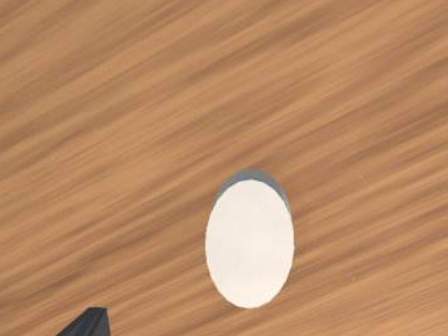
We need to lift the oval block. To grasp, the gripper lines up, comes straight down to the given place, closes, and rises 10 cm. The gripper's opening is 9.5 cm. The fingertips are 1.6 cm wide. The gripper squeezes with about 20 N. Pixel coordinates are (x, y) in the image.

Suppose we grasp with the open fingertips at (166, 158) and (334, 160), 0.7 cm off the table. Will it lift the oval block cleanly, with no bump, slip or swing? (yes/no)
no
